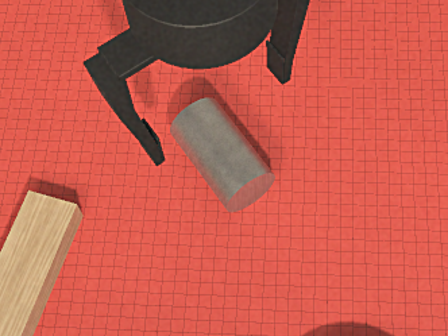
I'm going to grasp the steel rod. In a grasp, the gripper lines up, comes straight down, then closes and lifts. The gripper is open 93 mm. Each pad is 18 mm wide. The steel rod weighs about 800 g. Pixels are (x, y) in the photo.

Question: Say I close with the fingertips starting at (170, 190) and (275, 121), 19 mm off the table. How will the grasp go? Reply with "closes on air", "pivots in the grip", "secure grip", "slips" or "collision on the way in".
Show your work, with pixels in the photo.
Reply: Way in: clear.
The fingers overlap it by 23 mm from their tips.
Width at the pads: 41 mm
Once gripped, the pads press on it head-on.
Weight: about 800 g
Center of mass: (221, 154), 1 mm horizontally from the middle of where it's gripped
The pads can hold that.
Answer: secure grip
